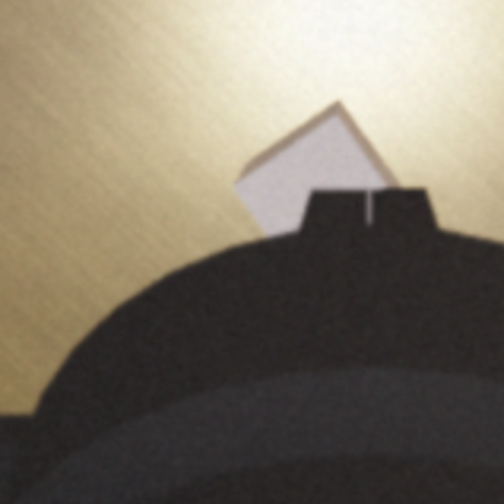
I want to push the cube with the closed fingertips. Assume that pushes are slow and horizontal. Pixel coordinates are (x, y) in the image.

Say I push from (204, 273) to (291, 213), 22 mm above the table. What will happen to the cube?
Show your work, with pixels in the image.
In the image, it goes mostly right.
The center of mass is at (323, 188). Projected to the push's height, it's at (322, 193).
The push's line passes through the center of mass.
Pushing right, through the center of mass, slides it with almost no turn.
Answer: It slides along with almost no turn.
